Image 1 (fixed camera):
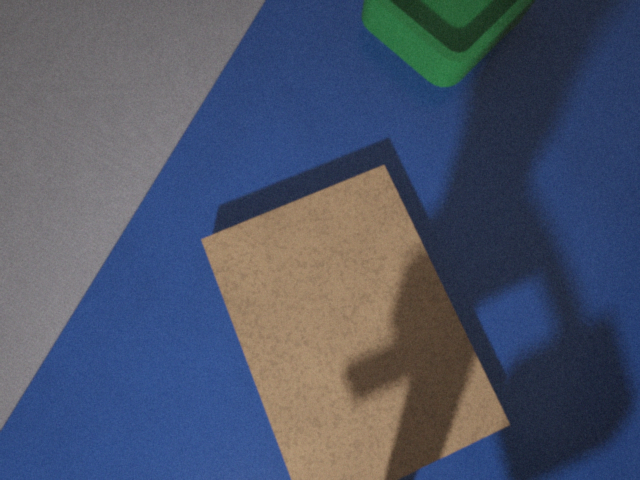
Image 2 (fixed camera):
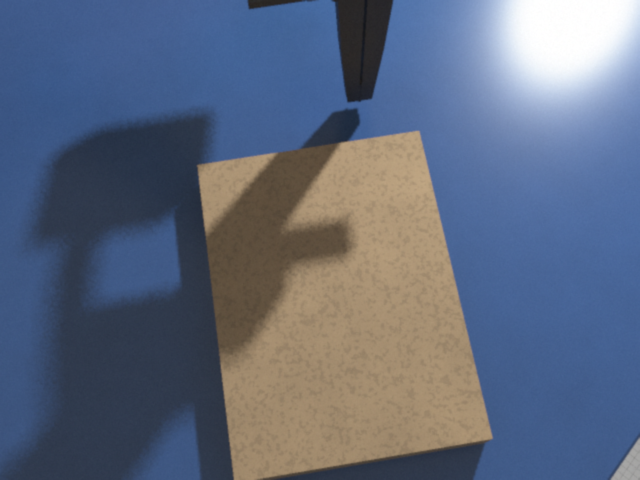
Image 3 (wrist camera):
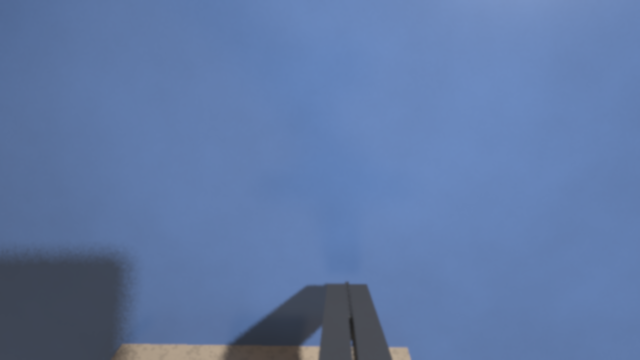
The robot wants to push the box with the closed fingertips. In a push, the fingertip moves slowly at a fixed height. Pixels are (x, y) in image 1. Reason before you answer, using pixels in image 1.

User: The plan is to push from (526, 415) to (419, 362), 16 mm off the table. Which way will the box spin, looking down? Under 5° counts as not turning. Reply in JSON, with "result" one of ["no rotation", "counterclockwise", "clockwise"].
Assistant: Center of mass: (347, 327)
The line of the push goes through the center of mass.
The fingertip meets that side 49° from head-on, so it slides along it, and the force ends up left of the center of mass.
That turns it clockwise.
Answer: {"result": "clockwise"}
